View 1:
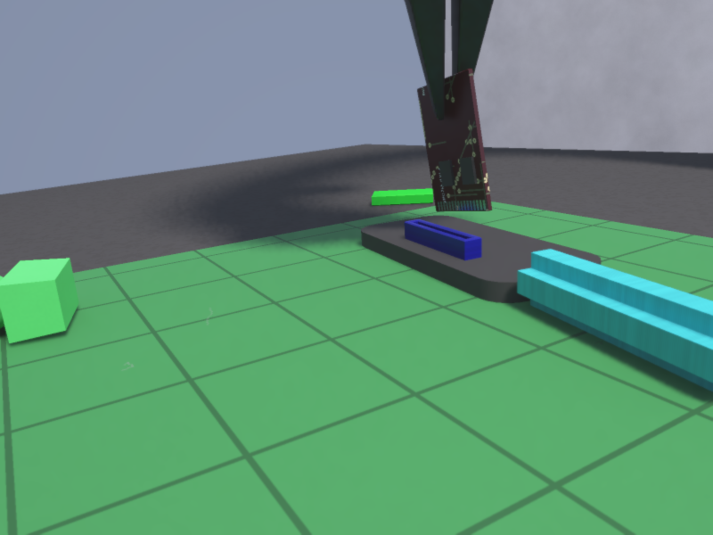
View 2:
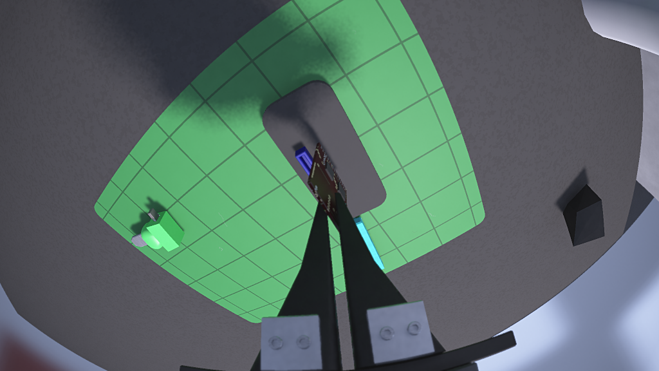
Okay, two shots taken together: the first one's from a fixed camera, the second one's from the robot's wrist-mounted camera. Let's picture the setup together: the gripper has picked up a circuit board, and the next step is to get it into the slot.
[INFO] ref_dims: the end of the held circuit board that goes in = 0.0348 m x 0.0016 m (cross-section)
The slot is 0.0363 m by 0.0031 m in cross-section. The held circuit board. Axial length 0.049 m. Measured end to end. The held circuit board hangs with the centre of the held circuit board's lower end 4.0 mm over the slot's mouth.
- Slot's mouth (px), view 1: (440, 228)
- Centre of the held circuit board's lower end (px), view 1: (462, 211)
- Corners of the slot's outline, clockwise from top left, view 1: (410, 221), (417, 220), (473, 237), (466, 238)
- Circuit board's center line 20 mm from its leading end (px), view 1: (454, 157)
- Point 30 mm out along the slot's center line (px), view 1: (437, 144)
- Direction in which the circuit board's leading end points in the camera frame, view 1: [0.18, 0.97, 0.16]
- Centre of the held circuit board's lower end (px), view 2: (332, 167)
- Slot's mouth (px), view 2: (316, 178)
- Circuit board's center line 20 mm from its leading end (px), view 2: (331, 183)
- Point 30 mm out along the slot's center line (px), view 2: (319, 209)
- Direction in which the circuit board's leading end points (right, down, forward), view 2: [0.04, -0.48, 0.88]
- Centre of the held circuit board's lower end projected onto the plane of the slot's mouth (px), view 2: (331, 164)
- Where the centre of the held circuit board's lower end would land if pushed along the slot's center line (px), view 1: (462, 221)

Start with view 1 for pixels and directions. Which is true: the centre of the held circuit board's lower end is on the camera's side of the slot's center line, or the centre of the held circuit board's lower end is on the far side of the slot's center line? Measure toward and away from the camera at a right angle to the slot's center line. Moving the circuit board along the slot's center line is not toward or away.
Far side

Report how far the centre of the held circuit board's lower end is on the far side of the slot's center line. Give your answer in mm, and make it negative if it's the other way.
11

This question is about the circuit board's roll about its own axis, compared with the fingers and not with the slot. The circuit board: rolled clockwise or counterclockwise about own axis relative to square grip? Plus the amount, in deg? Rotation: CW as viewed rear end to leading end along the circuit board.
Counterclockwise, 23°

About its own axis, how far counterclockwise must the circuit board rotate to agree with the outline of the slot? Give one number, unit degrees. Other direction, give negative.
0

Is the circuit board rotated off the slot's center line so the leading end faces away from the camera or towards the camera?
Towards

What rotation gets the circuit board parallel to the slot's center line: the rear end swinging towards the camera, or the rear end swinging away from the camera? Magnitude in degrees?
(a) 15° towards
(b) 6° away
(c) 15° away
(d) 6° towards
d
